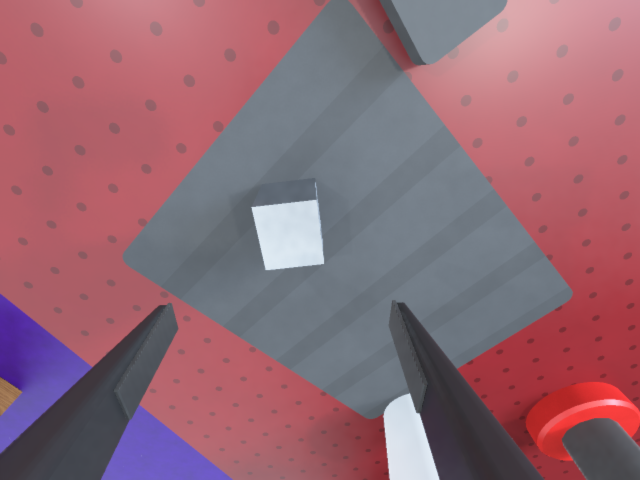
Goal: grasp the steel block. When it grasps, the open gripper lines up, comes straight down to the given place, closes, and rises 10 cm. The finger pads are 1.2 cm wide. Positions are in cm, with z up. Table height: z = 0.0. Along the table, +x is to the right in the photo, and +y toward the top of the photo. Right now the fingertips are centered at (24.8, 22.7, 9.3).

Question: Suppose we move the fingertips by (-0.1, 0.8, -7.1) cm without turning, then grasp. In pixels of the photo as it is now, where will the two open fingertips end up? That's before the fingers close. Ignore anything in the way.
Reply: (220, 217) and (361, 216)

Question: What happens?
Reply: It's held firmly, and lifts cleanly.
